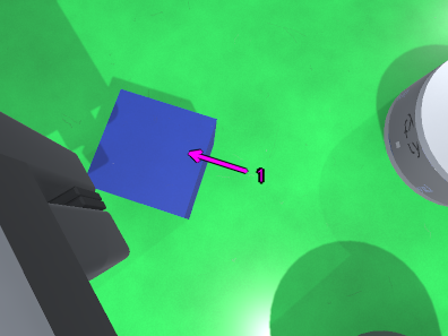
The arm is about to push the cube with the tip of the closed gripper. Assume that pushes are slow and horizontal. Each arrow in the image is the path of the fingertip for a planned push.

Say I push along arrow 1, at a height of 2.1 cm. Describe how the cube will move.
It slides, and turns counterclockwise by about 25° (seen from above).
